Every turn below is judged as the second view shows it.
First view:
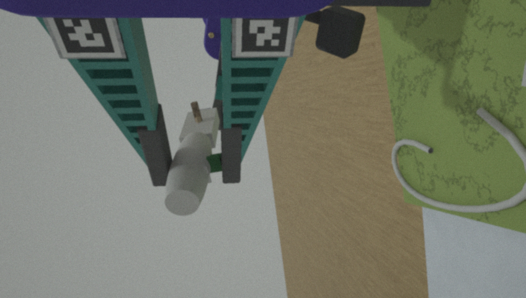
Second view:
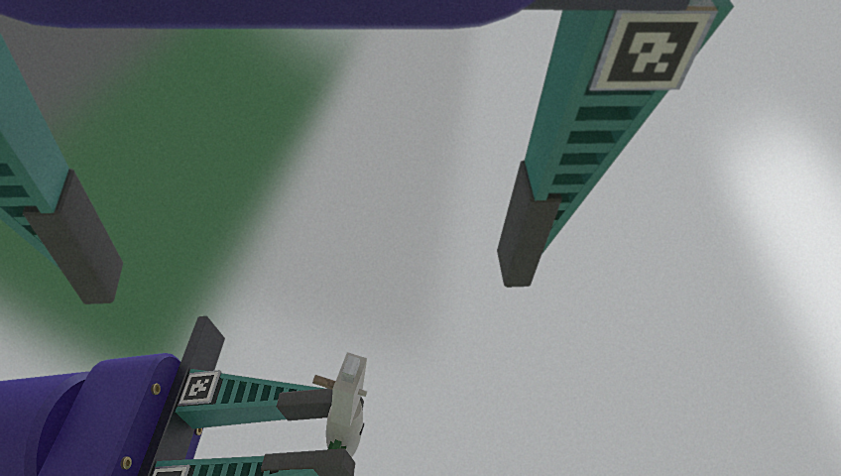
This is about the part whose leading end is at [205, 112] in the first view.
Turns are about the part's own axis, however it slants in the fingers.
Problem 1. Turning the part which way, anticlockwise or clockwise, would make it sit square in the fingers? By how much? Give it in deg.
11° anticlockwise
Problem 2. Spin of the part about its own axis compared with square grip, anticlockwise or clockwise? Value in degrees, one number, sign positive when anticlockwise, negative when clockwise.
-11
